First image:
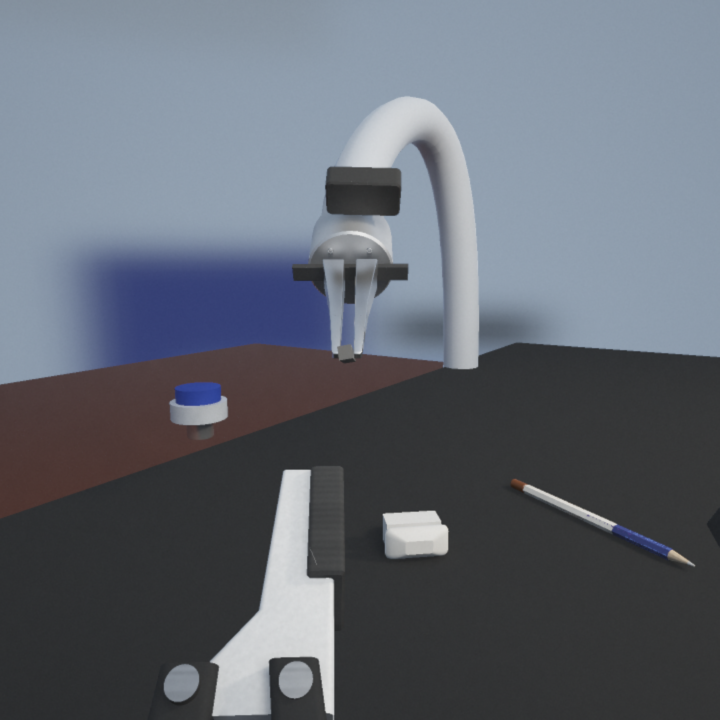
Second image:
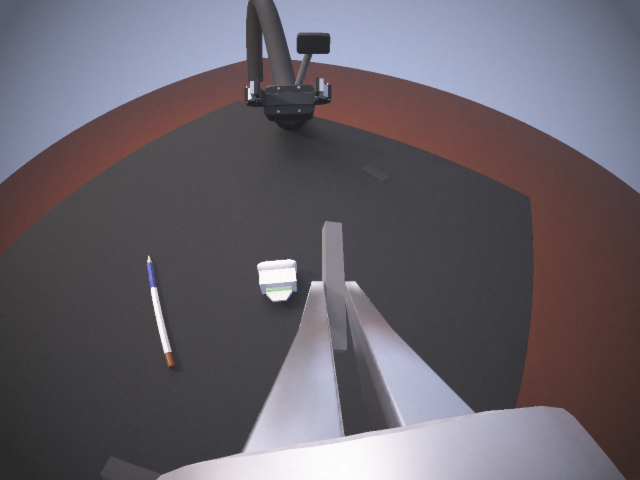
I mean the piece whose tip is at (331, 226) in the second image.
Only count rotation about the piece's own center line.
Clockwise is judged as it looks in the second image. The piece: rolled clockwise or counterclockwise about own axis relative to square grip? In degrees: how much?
Clockwise, 10°

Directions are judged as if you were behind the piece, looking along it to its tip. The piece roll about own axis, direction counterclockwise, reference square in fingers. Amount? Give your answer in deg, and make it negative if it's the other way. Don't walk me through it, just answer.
-10

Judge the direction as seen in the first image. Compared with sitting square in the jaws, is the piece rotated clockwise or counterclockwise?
Counterclockwise
